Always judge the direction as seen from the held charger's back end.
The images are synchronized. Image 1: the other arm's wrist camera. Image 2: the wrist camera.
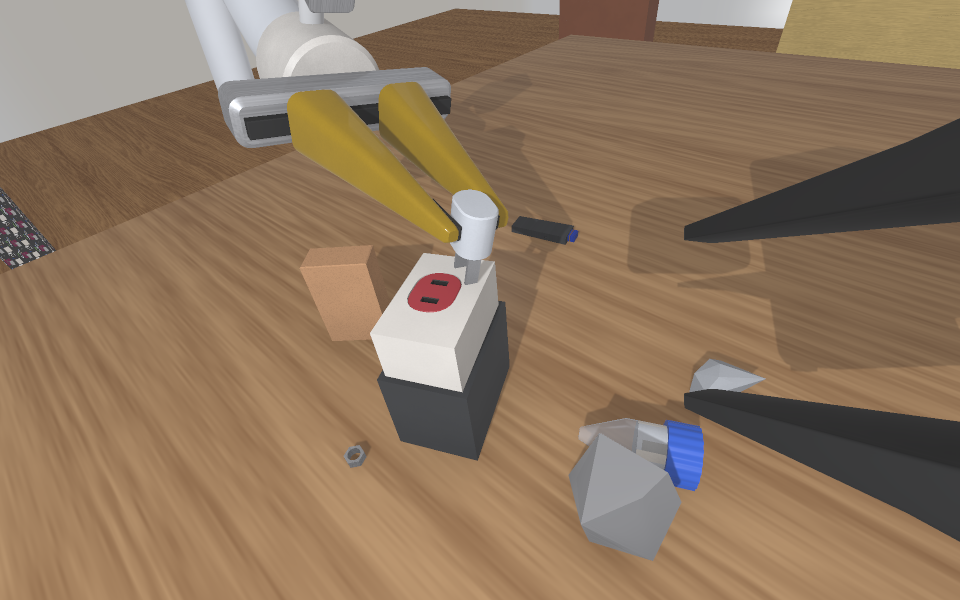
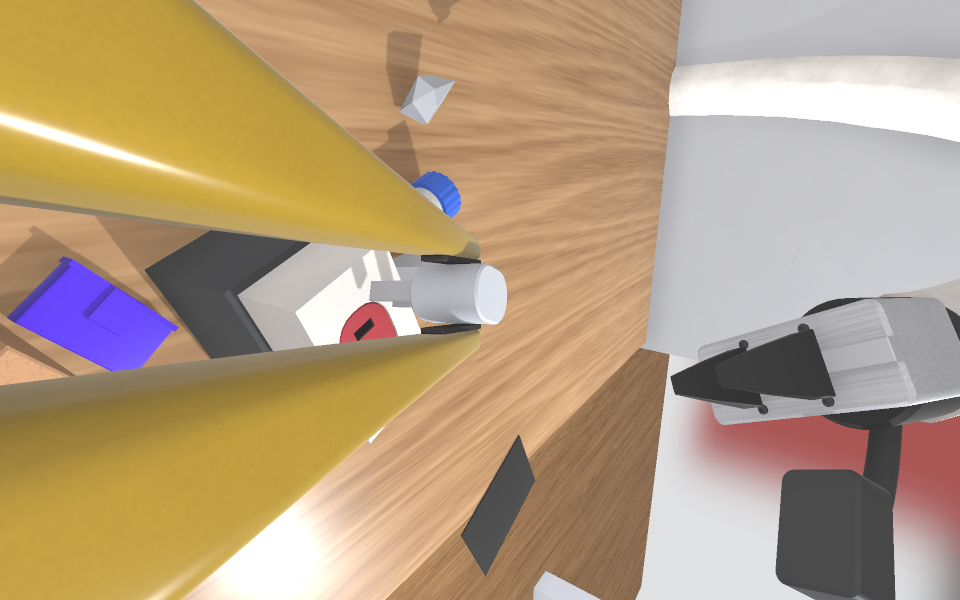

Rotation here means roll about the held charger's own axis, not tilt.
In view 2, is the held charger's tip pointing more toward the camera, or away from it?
away

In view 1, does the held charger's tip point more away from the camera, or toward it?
away

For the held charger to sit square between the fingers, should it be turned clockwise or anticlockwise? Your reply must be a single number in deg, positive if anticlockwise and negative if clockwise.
+10
